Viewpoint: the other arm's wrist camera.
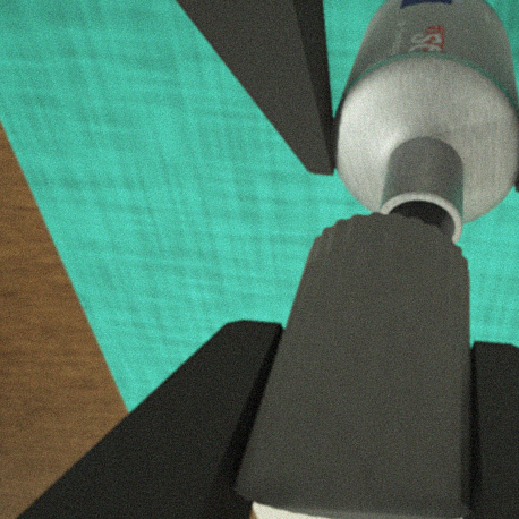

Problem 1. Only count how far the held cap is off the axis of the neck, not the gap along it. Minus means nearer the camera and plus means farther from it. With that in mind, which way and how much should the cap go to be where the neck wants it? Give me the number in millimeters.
+13.2 mm

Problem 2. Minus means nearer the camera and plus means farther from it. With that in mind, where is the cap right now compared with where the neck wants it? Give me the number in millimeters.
-13.2 mm

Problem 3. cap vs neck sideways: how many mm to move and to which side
4.1 mm, right

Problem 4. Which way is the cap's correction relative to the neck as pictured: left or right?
Right

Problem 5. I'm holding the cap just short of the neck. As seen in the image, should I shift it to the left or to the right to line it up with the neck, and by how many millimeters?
To the right, 4.1 mm
